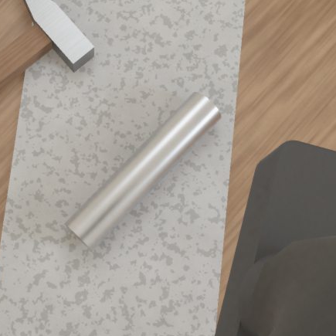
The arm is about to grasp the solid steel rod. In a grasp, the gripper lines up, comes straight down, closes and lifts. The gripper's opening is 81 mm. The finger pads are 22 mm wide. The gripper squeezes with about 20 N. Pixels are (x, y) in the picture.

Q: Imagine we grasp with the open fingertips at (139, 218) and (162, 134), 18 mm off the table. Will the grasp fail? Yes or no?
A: Yes
